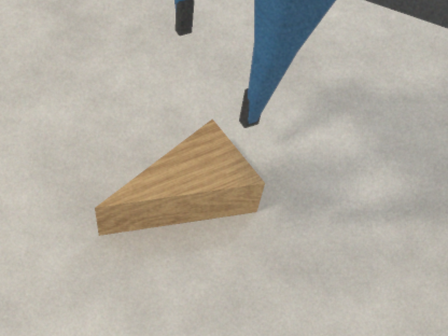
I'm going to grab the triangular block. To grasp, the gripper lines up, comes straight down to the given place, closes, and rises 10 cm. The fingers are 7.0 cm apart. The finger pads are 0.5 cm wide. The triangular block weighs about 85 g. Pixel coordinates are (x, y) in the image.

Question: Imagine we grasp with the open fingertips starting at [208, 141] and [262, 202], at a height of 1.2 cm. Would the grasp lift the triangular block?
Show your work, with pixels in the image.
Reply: Way in: a finger hits the triangular block at [207, 122].
Answer: No
